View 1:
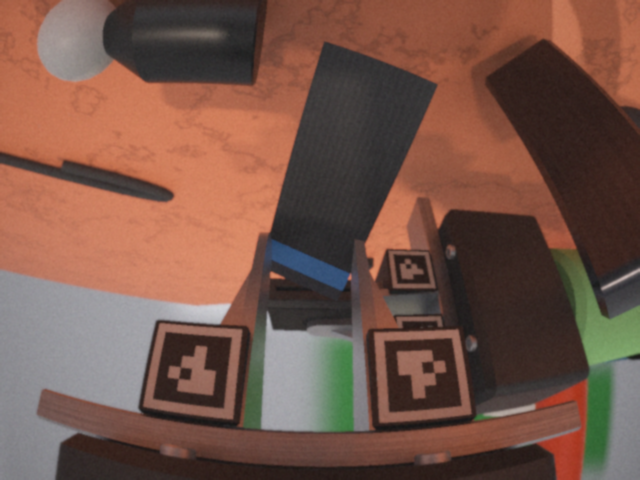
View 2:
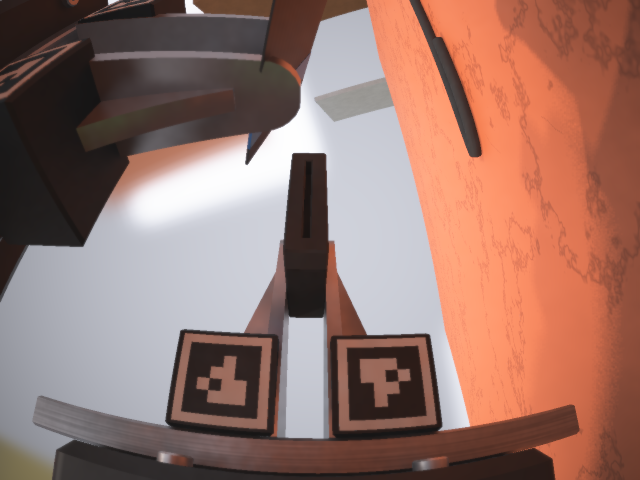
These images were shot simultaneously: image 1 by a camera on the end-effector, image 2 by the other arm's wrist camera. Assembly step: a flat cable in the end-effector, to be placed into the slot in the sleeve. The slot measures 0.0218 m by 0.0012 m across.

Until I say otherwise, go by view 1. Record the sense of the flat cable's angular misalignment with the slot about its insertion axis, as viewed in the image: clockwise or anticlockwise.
clockwise

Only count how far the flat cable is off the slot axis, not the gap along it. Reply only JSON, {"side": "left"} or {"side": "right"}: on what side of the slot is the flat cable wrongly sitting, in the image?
{"side": "left"}

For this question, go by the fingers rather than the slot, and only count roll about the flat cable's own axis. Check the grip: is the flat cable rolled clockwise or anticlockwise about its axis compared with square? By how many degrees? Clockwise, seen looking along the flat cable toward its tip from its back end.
17° clockwise

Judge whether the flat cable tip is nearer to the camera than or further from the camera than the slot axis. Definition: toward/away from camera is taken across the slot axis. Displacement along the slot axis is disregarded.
Nearer

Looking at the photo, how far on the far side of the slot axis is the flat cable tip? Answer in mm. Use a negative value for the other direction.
-5.8

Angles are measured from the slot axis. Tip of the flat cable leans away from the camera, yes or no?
No

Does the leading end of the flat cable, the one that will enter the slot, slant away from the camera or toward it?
toward

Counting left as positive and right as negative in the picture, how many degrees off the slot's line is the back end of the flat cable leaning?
-16°

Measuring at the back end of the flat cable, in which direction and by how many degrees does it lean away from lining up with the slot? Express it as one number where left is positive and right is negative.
-16°
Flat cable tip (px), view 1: (298, 283)
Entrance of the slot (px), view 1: (313, 289)
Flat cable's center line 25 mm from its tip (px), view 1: (328, 203)
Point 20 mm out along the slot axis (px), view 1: (313, 249)
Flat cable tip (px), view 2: (274, 123)
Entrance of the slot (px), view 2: (307, 193)
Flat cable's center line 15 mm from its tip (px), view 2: (291, 55)
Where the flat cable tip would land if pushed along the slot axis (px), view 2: (278, 181)
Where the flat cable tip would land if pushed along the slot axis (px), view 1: (300, 307)

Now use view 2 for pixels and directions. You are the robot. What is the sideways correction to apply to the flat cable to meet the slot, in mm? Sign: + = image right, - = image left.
+5.7 mm

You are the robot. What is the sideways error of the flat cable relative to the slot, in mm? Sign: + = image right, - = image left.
-5.7 mm

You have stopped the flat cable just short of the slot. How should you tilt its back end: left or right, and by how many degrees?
Left, 12°

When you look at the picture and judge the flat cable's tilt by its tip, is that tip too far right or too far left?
The tip is too far left.
